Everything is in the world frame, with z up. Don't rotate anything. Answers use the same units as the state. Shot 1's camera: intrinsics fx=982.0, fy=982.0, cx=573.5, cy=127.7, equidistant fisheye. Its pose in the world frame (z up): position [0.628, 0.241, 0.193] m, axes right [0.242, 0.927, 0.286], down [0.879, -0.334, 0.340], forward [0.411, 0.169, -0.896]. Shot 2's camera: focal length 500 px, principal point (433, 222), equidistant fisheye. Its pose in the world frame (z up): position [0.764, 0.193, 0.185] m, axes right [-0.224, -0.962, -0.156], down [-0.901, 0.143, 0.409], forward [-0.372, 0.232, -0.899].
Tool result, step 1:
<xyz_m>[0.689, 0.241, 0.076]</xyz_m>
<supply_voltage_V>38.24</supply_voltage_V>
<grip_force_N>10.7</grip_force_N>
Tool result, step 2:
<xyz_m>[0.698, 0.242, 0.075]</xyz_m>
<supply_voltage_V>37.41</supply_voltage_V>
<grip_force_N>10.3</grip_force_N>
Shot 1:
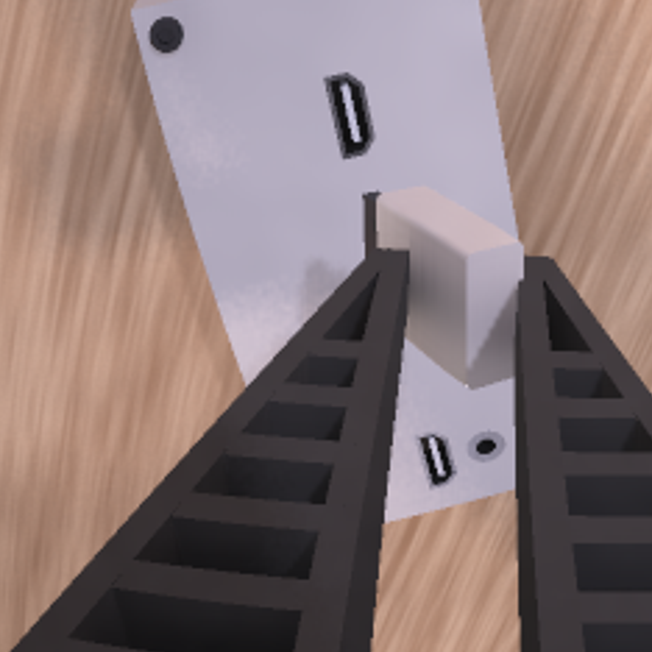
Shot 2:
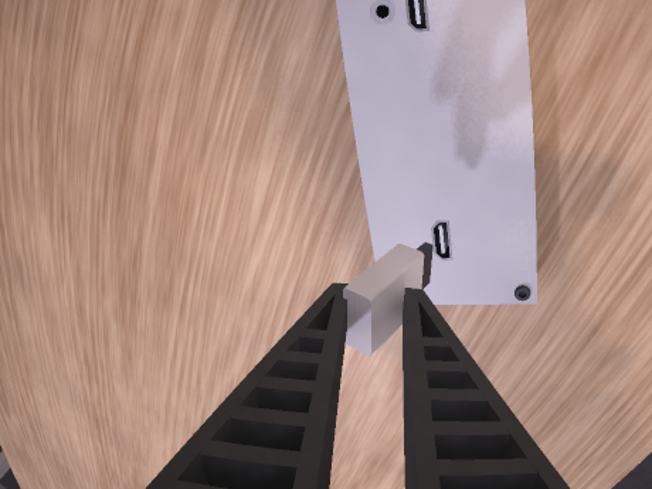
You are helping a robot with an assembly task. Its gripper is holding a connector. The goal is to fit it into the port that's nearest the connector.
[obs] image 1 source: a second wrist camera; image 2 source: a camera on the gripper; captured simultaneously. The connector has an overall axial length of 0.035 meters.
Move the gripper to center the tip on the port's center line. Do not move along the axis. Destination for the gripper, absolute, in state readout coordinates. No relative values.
[0.689, 0.244, 0.075]
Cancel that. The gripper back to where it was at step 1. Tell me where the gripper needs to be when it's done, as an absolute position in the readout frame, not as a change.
[0.689, 0.241, 0.076]
